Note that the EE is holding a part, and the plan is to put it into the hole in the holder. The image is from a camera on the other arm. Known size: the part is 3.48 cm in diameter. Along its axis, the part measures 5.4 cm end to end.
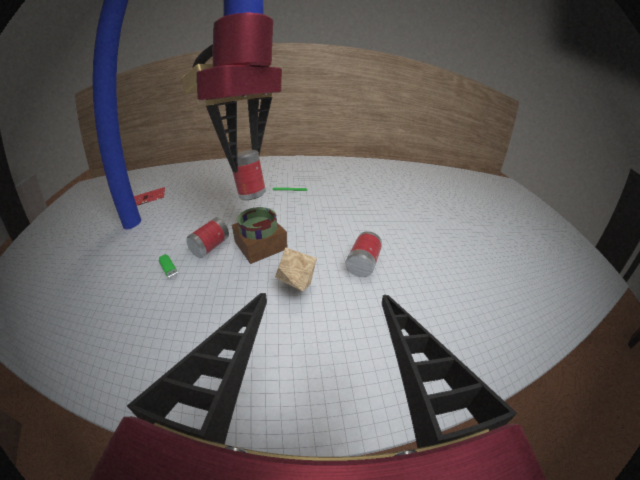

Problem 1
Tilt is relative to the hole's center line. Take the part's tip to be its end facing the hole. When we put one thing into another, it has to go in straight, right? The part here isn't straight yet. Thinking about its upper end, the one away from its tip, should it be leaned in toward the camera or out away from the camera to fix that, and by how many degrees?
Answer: In toward the camera, 6 degrees.
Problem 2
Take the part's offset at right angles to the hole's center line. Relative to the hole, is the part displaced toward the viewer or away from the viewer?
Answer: Away from the viewer
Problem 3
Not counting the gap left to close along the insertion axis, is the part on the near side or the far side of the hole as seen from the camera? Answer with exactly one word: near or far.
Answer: far
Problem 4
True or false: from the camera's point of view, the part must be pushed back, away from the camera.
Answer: False
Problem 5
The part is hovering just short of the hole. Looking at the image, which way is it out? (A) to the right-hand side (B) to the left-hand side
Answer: B
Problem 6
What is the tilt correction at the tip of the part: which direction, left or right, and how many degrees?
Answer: Left, 8°
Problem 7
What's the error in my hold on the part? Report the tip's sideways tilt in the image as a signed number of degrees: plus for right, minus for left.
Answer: 8°
